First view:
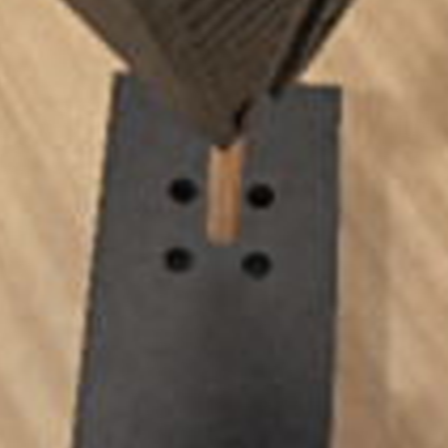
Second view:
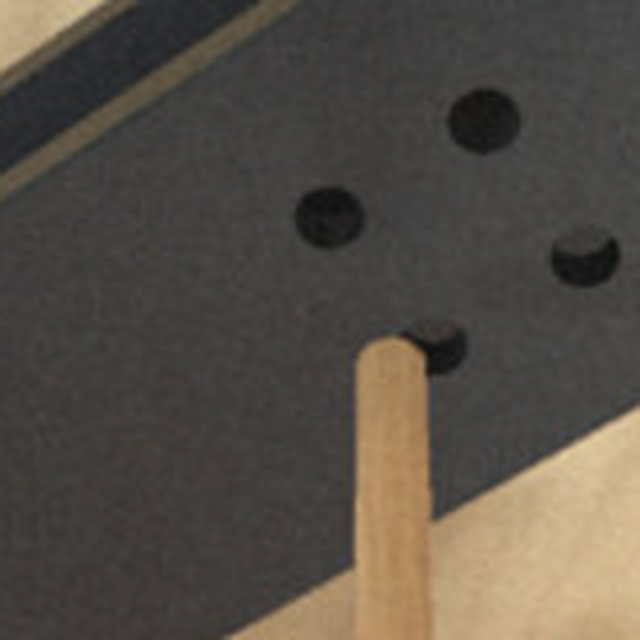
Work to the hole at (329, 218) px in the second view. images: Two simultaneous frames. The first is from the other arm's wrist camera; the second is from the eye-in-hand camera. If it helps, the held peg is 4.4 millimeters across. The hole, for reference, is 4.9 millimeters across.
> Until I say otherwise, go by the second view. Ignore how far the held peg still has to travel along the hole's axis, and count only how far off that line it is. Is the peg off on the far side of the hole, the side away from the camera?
Yes
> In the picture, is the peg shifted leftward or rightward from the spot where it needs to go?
It's shifted rightward.
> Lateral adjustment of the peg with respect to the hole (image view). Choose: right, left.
Left
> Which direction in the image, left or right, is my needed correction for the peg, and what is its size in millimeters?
Left, 4.1 mm
